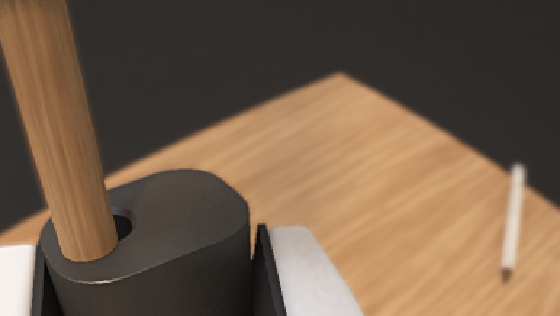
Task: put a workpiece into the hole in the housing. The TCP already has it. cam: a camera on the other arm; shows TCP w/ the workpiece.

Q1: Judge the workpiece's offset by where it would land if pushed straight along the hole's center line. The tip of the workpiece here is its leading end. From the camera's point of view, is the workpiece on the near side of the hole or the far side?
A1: The near side.

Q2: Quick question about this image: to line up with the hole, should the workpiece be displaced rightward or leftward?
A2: It should be displaced rightward.

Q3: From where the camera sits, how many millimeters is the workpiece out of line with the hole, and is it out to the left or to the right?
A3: 2.0 mm, to the left

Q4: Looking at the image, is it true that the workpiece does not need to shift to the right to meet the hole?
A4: No
